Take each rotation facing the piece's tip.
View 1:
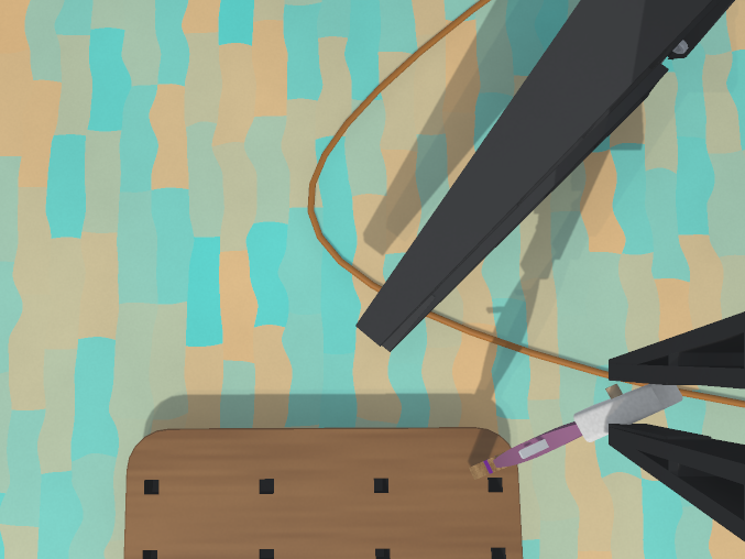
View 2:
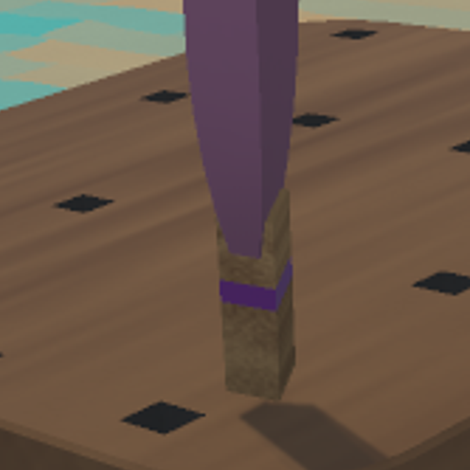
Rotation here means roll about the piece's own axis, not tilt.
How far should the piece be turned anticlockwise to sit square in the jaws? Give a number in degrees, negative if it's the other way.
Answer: 18
